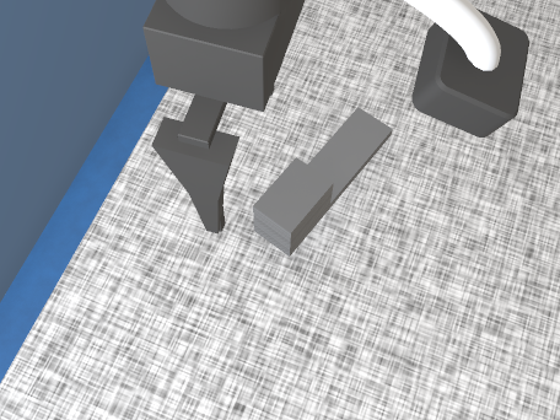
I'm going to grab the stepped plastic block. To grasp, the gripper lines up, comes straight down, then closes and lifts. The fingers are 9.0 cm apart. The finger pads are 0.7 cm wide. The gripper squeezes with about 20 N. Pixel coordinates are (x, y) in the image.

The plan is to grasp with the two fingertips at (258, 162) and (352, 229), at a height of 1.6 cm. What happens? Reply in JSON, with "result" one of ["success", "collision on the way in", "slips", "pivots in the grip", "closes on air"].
{"result": "success"}
